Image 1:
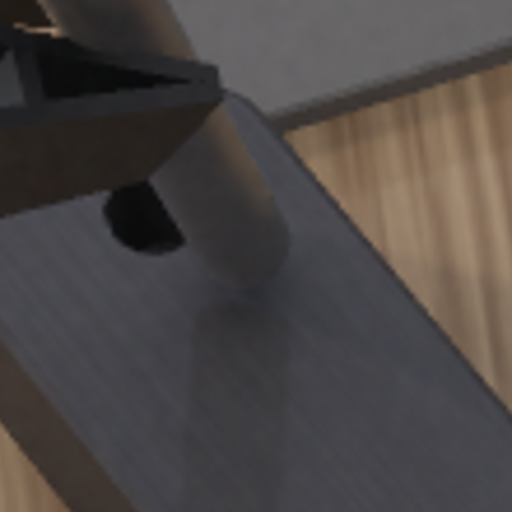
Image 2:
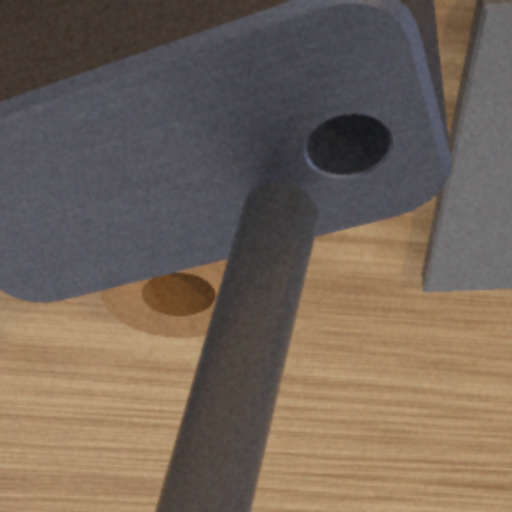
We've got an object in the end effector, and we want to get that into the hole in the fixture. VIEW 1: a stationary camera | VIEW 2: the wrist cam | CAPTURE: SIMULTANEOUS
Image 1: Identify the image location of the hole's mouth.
(155, 208)

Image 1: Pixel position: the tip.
(242, 240)

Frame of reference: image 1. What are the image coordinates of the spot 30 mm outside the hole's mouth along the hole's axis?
(134, 73)

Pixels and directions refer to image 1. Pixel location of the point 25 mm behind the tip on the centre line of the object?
(210, 184)

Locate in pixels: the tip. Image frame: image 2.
(280, 213)

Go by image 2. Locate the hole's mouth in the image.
(348, 147)

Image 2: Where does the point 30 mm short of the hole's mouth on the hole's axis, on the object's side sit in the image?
(360, 358)

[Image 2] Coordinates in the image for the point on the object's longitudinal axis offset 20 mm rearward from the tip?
(250, 330)

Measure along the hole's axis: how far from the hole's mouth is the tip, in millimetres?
4 mm

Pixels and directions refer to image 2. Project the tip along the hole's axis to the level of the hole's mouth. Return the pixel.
(280, 191)

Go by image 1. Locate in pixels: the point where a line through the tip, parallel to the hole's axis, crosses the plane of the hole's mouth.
(244, 256)

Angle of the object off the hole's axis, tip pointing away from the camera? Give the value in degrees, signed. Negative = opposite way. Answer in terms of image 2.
9

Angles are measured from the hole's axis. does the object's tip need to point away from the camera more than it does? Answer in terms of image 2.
no

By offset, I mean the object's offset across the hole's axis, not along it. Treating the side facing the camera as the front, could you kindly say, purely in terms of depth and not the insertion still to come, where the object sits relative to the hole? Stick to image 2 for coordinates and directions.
Behind it

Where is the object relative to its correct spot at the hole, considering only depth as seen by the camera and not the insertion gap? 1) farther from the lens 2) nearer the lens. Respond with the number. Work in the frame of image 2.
1

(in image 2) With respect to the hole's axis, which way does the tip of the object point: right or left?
right

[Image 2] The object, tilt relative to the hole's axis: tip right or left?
right

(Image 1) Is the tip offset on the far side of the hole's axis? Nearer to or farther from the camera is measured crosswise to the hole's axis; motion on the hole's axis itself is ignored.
no

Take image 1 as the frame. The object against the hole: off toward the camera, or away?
toward the camera

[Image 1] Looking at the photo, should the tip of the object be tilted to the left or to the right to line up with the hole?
To the left.

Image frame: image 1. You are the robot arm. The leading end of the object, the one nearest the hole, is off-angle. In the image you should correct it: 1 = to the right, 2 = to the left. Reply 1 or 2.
2
